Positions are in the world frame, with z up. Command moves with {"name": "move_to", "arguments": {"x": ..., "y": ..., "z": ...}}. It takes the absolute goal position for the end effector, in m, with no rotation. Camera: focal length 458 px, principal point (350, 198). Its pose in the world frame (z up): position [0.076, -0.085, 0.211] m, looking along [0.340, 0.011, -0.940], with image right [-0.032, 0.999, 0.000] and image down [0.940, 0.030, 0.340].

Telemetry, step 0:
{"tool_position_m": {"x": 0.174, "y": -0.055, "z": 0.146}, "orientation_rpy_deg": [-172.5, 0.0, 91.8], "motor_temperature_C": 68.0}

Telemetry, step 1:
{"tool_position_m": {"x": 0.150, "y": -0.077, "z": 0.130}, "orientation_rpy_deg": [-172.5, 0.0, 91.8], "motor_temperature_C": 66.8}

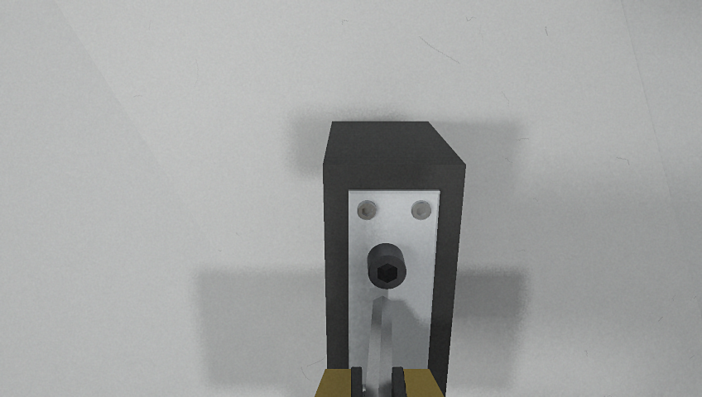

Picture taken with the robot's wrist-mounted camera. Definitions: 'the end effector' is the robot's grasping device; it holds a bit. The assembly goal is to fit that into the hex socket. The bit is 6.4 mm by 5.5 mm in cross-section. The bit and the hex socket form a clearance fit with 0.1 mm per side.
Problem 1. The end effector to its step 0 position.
{"name": "move_to", "arguments": {"x": 0.174, "y": -0.055, "z": 0.146}}
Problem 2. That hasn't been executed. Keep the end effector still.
{"name": "move_to", "arguments": {"x": 0.150, "y": -0.077, "z": 0.130}}
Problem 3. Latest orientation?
[-172.5, 0.0, 91.8]
